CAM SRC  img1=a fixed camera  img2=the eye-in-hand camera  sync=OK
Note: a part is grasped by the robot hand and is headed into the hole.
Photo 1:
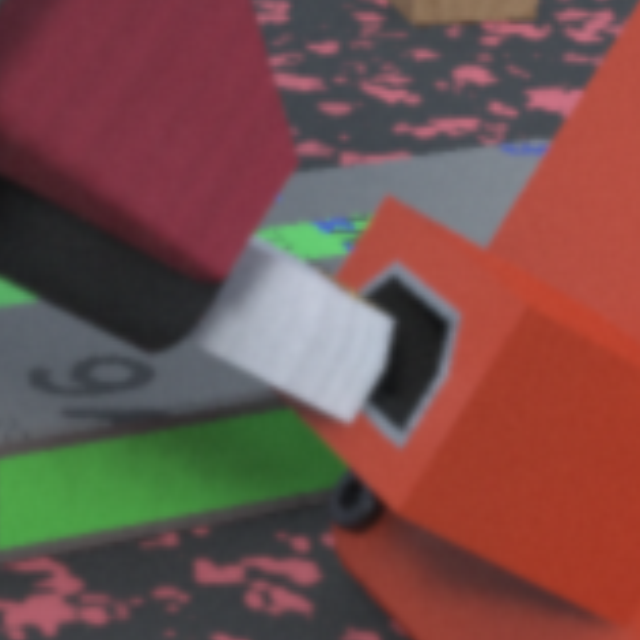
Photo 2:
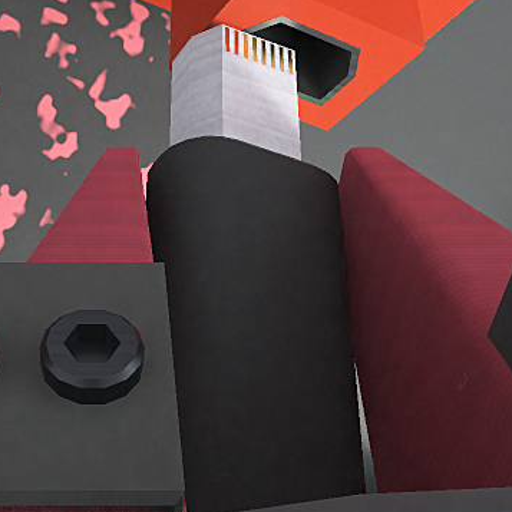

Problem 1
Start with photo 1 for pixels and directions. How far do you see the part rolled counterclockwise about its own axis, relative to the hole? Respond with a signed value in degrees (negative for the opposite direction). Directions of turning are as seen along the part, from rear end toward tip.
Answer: +3

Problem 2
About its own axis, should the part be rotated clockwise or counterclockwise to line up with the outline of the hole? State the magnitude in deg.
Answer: 3° clockwise

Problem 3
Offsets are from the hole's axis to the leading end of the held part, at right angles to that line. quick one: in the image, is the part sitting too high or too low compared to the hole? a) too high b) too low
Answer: b

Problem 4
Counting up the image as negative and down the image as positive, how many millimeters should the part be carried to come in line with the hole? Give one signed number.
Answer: -2 mm

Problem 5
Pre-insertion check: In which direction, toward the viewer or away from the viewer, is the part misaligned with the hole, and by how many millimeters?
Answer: Away from the viewer, 6 mm

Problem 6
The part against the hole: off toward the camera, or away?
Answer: away
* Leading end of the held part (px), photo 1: (339, 346)
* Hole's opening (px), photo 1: (391, 346)
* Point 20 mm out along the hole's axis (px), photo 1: (185, 236)
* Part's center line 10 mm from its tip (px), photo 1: (240, 294)
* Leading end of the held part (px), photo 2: (240, 57)
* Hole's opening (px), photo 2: (293, 59)
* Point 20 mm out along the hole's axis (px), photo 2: (302, 206)
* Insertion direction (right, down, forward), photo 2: [0.07, -0.83, 0.55]
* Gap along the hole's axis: 0 mm
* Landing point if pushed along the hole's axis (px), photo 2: (240, 56)
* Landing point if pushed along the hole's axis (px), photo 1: (341, 347)

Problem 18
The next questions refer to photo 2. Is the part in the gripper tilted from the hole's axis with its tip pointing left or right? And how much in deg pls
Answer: 0°

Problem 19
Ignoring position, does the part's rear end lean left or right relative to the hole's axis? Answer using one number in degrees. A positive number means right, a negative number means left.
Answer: 0

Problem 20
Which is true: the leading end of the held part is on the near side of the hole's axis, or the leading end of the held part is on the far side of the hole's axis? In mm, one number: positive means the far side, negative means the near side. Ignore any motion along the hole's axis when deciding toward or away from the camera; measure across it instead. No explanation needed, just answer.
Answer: -1

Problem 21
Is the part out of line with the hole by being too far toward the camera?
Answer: Yes
